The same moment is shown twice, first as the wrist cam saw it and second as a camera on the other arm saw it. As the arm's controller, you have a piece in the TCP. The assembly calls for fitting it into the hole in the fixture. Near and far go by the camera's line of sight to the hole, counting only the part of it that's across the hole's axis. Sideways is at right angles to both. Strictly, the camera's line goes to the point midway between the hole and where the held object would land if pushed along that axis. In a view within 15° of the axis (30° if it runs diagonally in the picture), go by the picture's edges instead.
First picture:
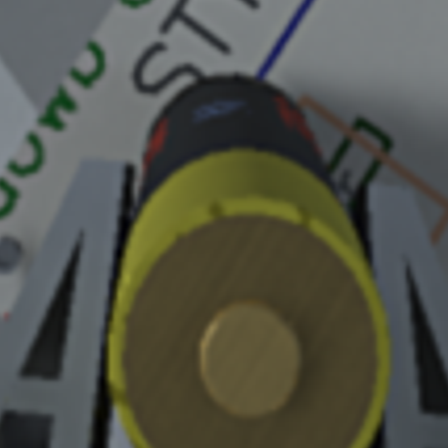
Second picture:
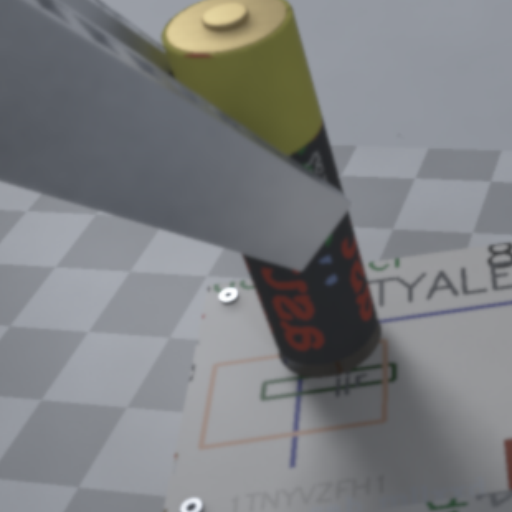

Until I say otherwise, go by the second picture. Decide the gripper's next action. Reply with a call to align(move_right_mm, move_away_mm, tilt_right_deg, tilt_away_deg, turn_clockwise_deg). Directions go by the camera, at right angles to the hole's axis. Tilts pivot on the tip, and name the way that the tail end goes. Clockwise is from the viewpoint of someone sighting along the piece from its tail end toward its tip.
align(-0.1, 0.2, 0, 0, 0)
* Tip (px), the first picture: [232, 174]
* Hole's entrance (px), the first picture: [230, 169]
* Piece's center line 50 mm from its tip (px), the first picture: [243, 285]
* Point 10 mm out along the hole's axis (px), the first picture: [232, 186]
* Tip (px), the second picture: [326, 328]
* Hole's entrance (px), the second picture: [329, 338]
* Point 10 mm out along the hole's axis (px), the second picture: [318, 304]
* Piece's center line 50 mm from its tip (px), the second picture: [260, 124]
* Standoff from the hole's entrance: 3.3 mm
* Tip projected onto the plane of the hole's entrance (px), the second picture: [330, 339]
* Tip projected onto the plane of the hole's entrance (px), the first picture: [232, 169]
